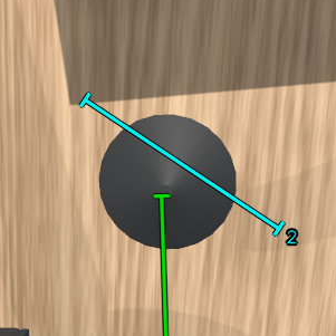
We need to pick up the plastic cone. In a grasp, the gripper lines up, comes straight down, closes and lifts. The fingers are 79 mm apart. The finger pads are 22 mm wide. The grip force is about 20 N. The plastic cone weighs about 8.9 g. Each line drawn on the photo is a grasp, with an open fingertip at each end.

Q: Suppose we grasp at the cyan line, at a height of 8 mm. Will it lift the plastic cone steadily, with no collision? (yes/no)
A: no
